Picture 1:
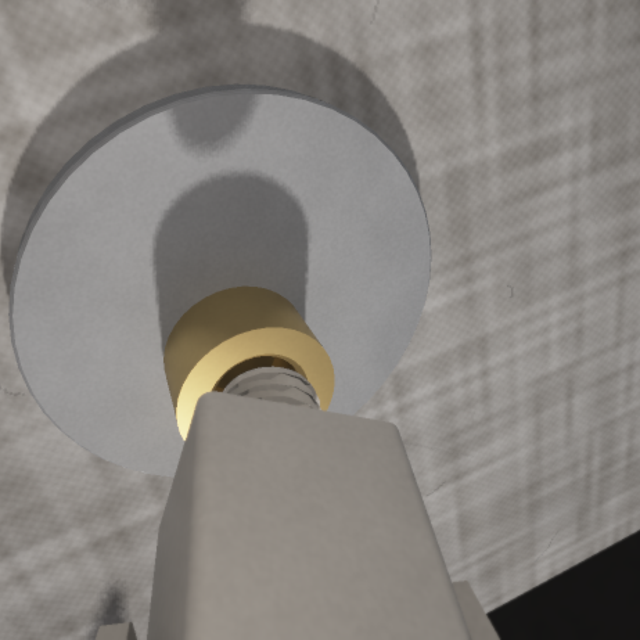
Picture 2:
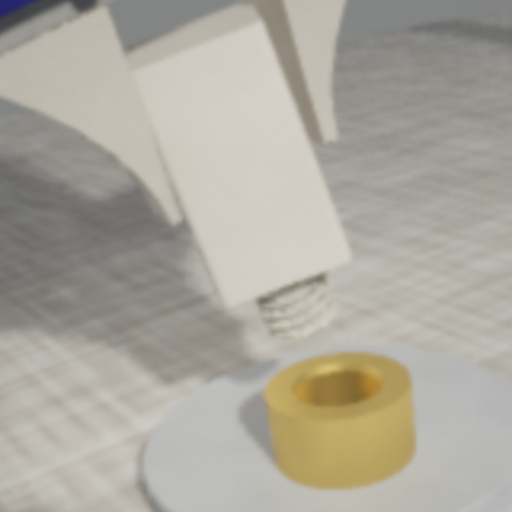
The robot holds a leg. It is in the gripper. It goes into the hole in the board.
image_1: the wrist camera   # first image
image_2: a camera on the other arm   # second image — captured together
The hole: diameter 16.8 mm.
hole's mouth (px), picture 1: (259, 399)
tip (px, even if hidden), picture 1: (268, 405)
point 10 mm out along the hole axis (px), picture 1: (276, 437)
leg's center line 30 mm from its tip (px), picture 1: (286, 603)
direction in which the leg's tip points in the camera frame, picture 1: [-0.08, -0.40, 0.91]
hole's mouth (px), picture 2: (337, 384)
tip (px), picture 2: (303, 317)
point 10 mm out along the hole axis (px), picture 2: (332, 338)
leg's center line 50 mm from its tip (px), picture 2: (214, 93)
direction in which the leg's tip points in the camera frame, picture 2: [0.33, 0.79, 0.51]
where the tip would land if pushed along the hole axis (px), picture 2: (310, 370)
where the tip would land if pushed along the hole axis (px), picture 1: (246, 360)
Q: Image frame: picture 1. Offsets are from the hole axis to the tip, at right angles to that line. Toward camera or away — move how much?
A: 9.1 mm away from the camera.
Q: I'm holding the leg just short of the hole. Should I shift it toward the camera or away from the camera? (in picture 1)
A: I should shift it away from the camera.
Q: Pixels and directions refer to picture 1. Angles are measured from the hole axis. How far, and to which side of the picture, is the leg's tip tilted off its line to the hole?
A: 13.9° to the right
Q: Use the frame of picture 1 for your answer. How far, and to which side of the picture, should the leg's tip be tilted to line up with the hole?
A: 13.9° to the left
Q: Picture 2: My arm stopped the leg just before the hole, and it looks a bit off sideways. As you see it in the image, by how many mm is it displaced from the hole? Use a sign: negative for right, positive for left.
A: +5.2 mm
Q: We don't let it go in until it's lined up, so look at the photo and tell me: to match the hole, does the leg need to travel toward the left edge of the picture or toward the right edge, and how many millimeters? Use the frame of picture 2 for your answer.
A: Toward the right edge, 5.2 mm
